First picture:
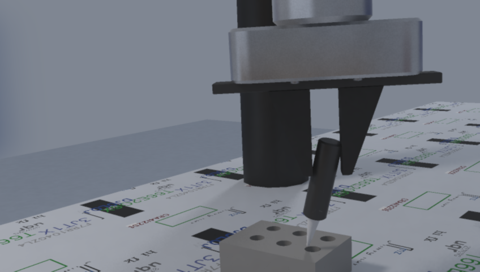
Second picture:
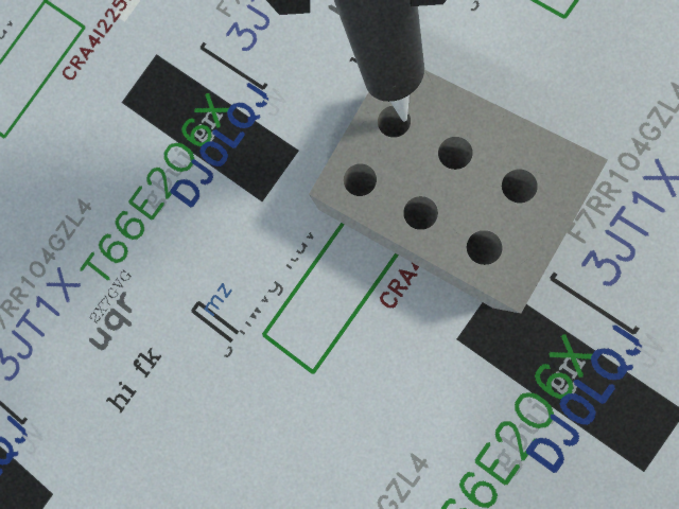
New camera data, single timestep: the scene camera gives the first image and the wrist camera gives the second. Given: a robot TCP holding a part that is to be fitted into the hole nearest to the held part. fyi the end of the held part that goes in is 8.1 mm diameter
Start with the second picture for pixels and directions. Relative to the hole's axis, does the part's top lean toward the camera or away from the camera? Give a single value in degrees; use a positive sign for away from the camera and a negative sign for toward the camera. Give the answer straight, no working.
3
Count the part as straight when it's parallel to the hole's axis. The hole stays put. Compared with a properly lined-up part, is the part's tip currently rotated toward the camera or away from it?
The tip is rotated 3° toward the camera.
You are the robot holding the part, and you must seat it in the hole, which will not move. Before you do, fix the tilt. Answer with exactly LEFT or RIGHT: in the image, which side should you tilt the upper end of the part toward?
RIGHT
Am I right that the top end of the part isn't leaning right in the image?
Yes
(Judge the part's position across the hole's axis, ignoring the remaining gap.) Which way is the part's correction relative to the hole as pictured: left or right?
Left
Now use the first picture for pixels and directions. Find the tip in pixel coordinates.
(307, 245)
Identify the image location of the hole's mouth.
(312, 249)
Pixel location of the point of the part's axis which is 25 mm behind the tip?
(315, 208)
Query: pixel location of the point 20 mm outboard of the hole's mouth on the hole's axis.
(312, 217)
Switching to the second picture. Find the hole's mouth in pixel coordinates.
(394, 121)
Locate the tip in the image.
(404, 118)
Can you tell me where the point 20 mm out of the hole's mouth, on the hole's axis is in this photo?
(399, 85)
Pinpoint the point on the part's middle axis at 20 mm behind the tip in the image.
(394, 76)
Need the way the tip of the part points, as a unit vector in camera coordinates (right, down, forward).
[0.30, 0.17, 0.94]
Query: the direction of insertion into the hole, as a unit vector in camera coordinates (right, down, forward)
[0.09, 0.08, 0.99]
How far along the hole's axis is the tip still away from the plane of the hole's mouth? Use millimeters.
2 mm
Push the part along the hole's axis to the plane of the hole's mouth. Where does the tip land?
(403, 121)
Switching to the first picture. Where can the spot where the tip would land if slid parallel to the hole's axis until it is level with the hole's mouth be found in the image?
(307, 248)
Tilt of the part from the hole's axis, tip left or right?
left
